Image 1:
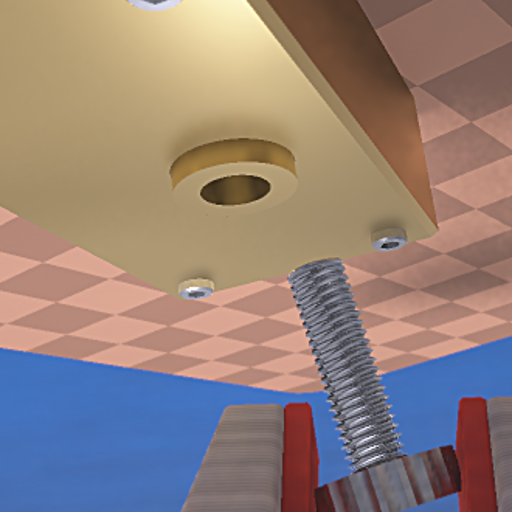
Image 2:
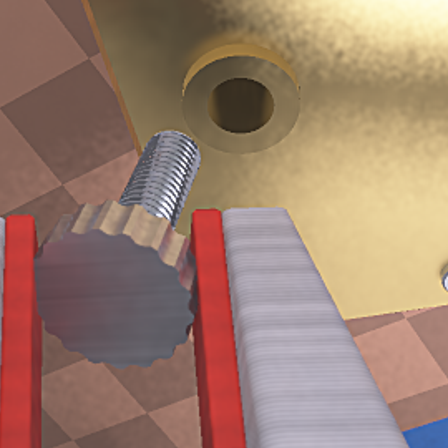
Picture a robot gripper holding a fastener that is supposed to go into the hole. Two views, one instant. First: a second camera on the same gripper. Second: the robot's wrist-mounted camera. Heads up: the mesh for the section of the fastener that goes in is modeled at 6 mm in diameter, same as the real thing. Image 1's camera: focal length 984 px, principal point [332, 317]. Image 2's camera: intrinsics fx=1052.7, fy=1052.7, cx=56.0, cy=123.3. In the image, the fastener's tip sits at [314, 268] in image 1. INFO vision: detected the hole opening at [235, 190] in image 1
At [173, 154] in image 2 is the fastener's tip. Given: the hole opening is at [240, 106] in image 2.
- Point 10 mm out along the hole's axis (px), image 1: [246, 282]
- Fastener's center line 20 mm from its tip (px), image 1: [378, 461]
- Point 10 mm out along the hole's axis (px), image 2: [240, 158]
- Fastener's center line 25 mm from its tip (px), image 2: [108, 301]
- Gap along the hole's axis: 9.6 mm
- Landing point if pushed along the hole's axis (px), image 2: [177, 104]
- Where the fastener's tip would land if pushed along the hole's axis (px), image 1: [302, 180]
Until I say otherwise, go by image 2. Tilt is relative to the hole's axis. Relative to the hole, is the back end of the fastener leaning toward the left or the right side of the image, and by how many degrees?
Toward the left side, 10 degrees
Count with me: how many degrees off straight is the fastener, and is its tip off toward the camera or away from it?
5 degrees, away from the camera.
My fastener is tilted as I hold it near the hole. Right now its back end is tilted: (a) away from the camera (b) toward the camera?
b
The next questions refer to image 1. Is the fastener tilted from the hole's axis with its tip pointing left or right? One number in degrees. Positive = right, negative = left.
-10
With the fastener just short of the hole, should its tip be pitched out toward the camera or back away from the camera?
Back away from the camera
